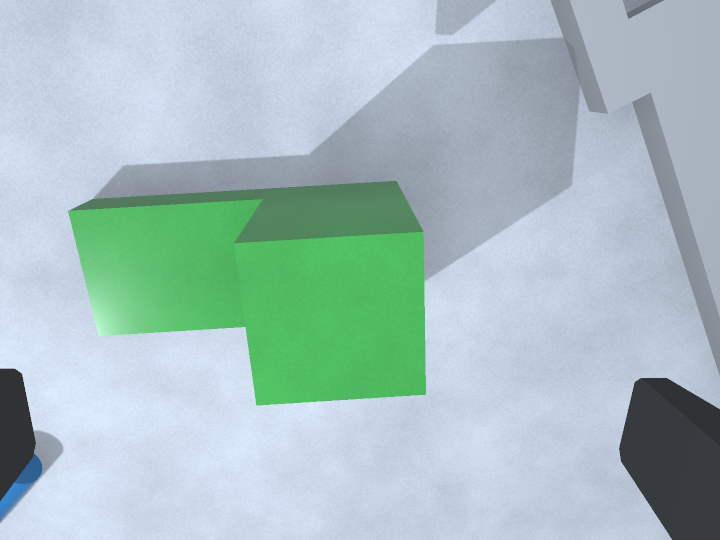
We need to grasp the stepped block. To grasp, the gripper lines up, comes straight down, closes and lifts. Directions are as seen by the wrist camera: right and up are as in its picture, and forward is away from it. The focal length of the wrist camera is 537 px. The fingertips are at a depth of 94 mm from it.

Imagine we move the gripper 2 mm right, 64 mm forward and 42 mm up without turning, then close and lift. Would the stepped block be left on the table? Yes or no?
No

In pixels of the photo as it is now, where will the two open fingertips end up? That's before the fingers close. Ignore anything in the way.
[171, 207] and [528, 216]

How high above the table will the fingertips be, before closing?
32 mm

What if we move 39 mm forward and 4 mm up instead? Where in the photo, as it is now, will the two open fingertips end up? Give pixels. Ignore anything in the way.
[127, 349] and [549, 356]

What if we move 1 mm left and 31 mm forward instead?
[108, 374] and [560, 380]

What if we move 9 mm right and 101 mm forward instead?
[227, 336] and [514, 341]

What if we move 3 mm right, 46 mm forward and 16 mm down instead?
[150, 425] and [552, 429]

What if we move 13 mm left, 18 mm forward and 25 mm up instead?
[18, 266] and [521, 277]
